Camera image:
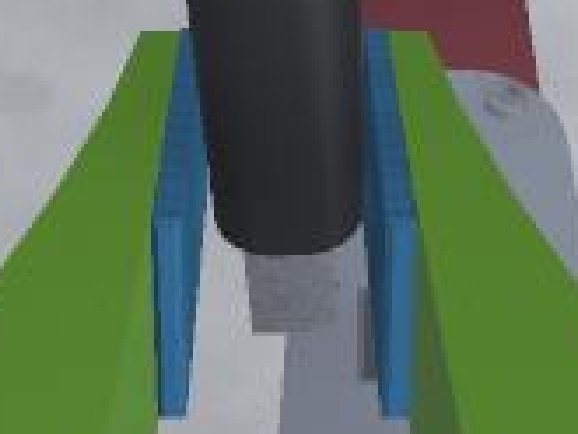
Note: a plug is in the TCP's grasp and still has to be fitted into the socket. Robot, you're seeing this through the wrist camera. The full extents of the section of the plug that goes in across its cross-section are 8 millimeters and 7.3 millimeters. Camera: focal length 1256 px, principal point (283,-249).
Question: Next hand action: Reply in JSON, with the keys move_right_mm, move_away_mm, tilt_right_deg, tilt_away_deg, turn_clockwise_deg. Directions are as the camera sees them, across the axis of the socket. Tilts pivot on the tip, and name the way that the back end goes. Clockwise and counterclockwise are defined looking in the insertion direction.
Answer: {"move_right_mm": 9.1, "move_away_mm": -3.0, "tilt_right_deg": -4, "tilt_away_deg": 5, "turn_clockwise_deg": 3}

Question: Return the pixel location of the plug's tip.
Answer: (295,291)

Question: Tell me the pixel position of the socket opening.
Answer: (407,332)

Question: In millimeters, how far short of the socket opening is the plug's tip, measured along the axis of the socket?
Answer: 4 mm

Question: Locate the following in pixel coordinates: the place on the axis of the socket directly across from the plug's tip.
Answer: (404,305)

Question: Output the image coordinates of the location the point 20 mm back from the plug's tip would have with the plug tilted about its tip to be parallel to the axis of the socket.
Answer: (266,126)

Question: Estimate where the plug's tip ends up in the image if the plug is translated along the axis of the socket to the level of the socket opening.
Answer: (300,317)
